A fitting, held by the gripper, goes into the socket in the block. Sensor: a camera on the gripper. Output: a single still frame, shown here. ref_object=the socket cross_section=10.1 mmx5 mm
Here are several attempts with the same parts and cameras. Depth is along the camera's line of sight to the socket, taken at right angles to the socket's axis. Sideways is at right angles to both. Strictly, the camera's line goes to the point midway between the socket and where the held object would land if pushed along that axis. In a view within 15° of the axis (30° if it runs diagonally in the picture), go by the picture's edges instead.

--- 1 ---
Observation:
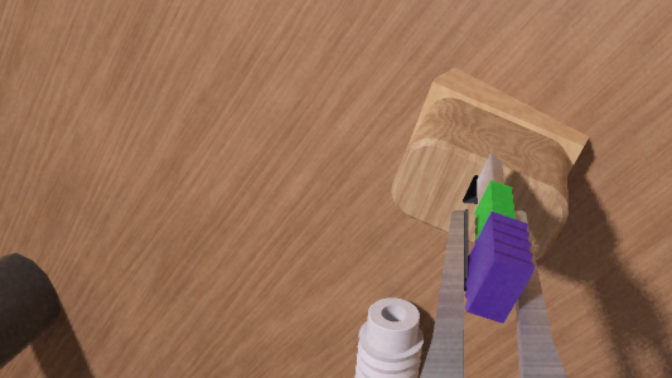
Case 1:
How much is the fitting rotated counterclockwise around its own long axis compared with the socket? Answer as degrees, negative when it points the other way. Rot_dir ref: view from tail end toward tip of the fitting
0
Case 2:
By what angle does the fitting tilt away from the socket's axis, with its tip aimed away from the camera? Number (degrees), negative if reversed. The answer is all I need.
-1
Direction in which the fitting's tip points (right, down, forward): [0.03, -0.50, 0.87]

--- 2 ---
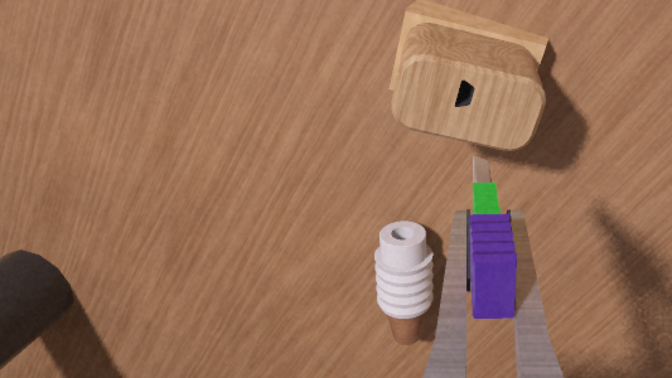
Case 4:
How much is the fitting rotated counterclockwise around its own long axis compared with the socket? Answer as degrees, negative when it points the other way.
+15
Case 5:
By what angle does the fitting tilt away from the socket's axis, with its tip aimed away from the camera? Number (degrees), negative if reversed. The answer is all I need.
+2
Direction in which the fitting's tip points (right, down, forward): [0.00, -0.48, 0.88]

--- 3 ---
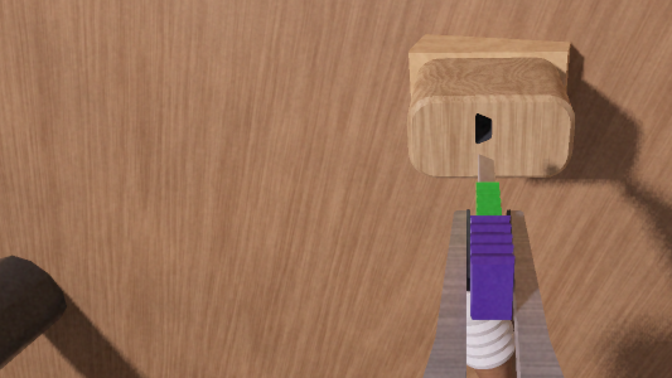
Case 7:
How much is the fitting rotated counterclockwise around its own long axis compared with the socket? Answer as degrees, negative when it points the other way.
0
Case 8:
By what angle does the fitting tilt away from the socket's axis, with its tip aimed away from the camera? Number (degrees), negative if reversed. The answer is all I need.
0
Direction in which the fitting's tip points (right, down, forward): [0.03, -0.50, 0.87]

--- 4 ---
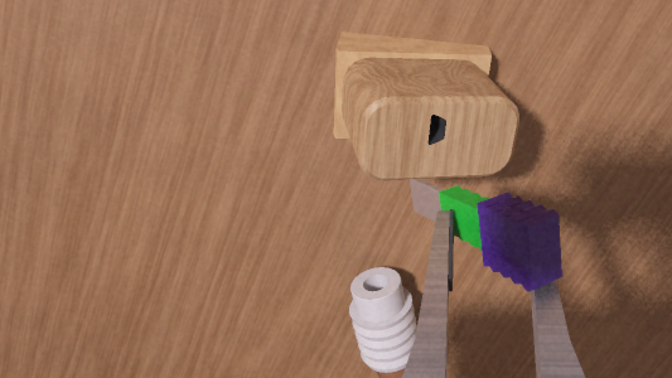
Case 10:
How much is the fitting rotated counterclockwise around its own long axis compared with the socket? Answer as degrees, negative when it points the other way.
+8
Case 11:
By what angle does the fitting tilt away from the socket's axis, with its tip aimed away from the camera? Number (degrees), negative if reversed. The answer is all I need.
+5
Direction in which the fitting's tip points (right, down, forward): [-0.54, -0.22, 0.81]

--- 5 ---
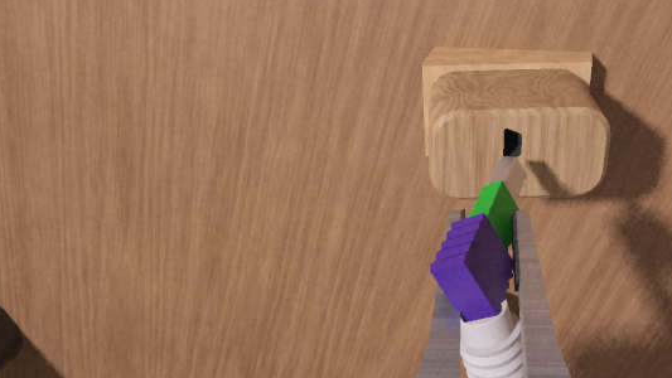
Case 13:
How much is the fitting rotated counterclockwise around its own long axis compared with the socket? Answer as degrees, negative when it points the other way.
+29
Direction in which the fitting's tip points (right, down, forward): [0.30, -0.51, 0.81]
